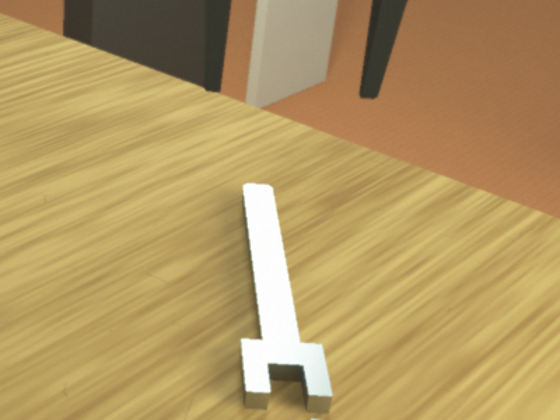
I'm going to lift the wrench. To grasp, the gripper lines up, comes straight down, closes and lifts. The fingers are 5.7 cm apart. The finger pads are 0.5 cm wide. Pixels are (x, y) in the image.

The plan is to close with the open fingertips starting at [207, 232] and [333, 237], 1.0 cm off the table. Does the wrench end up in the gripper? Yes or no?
No
